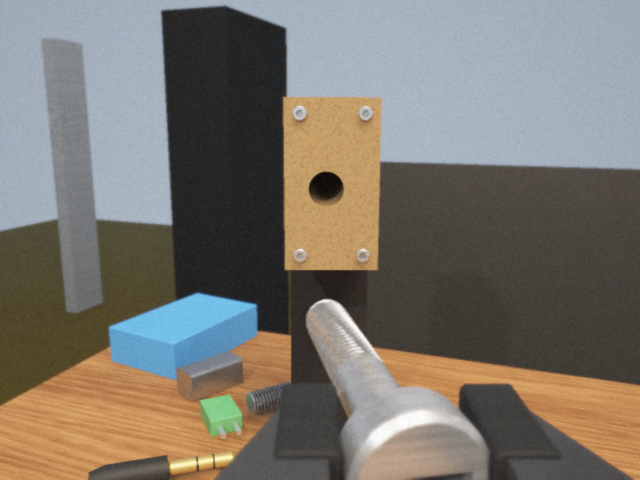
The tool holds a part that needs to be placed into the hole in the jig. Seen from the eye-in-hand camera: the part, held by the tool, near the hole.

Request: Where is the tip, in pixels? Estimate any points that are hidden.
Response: (326,319)
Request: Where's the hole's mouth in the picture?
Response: (326,189)
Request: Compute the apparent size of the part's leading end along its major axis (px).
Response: 42 px
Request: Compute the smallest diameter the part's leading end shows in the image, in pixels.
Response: 39 px
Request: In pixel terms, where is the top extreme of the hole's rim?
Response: (326,171)
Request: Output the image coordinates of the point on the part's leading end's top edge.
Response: (326,299)
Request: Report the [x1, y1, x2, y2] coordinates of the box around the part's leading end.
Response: [305, 299, 346, 338]
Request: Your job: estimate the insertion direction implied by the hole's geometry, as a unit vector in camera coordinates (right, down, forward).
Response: [0.00, -0.21, 0.98]
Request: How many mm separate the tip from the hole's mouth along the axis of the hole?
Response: Hard to tell when looking along the axis: roughly 34 to 55 mm. A look from the side would settle it.
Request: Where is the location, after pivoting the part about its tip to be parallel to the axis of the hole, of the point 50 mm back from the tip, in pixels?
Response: (328,408)
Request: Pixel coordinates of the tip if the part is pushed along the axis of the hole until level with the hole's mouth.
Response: (324,270)
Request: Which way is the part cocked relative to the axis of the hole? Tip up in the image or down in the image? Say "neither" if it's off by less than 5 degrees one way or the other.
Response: neither
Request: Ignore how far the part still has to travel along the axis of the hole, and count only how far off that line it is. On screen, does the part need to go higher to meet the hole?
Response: Yes
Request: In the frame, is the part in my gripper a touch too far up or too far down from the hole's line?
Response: down
